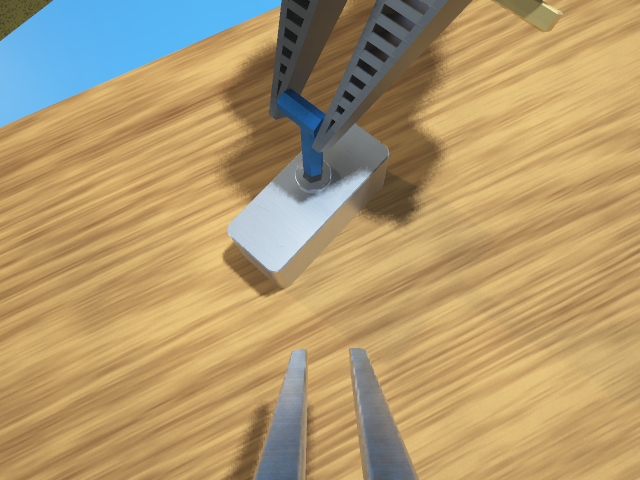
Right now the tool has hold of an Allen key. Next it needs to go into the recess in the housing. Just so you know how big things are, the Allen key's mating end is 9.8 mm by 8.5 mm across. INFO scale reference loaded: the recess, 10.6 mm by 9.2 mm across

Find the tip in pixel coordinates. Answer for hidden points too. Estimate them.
[313, 168]

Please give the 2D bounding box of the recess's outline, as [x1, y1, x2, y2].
[303, 164, 323, 182]

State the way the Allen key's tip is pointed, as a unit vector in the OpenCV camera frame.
[0.01, 0.30, 0.95]

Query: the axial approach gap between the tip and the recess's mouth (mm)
6.8

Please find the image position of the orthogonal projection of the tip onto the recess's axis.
[312, 167]

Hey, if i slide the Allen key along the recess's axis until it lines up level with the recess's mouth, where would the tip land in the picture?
[314, 174]

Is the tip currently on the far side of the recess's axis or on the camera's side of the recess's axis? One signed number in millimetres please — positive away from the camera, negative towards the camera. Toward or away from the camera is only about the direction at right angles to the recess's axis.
-0.6

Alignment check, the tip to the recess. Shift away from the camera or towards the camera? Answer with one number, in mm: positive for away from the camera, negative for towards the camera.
0.6

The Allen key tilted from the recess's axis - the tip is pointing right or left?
left

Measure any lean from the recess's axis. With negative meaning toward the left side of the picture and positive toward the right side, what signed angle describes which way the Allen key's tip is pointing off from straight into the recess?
-3°

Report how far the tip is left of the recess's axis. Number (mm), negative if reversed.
-0.5

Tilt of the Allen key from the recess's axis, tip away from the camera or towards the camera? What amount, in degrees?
1 deg away

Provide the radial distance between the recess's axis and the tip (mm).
0.7
